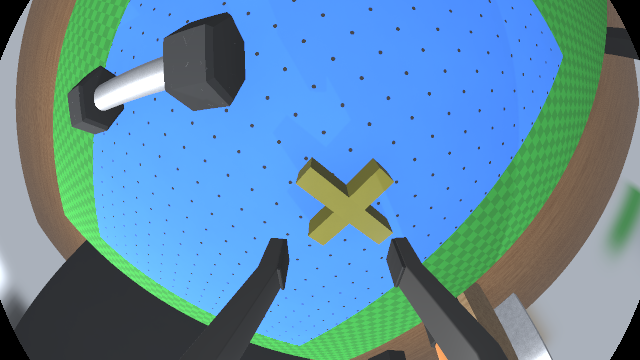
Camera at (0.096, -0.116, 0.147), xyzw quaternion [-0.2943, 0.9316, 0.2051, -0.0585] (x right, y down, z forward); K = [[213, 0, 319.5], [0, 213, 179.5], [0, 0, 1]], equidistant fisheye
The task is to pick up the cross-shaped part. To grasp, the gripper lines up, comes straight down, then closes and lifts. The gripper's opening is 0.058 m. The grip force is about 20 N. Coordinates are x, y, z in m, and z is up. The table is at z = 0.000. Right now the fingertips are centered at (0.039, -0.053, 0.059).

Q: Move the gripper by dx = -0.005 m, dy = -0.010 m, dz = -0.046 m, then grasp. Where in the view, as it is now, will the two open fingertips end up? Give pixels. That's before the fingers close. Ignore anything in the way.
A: (308, 201) and (386, 201)

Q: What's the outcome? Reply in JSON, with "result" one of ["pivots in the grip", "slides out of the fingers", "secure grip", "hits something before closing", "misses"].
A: {"result": "secure grip"}
